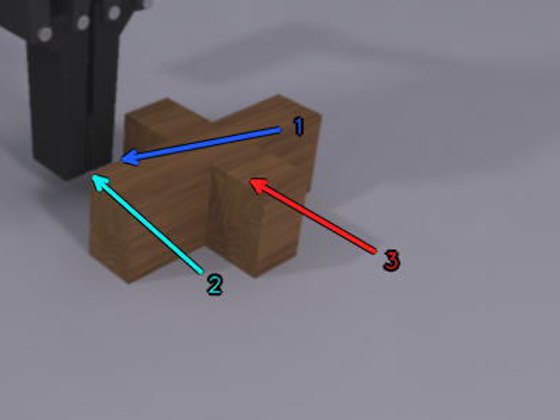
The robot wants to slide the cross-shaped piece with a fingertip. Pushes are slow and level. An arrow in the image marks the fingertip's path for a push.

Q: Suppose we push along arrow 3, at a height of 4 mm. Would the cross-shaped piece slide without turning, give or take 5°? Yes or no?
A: No
